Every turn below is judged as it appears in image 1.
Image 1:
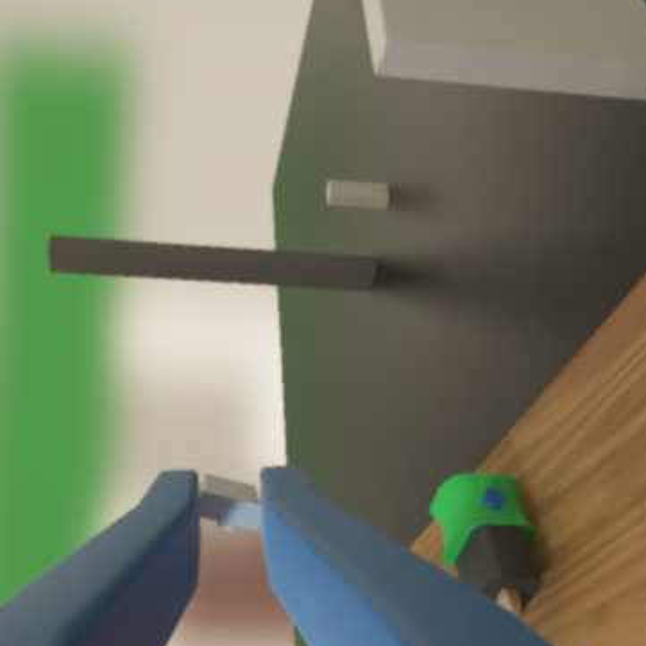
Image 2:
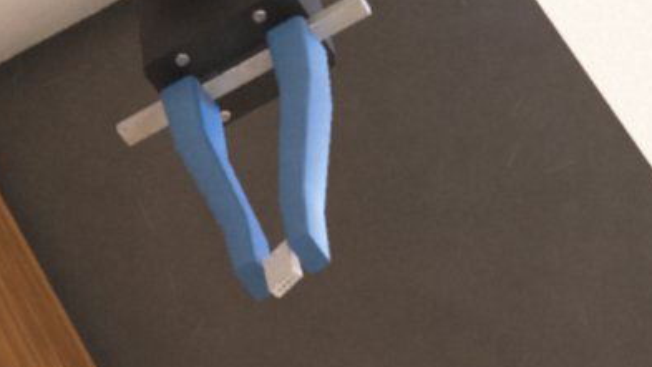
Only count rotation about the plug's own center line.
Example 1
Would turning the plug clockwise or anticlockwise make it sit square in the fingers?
anticlockwise
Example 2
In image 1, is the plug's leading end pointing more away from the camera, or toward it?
away
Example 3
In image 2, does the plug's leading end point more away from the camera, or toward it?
toward
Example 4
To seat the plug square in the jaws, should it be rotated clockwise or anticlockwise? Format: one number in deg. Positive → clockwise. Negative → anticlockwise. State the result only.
-17
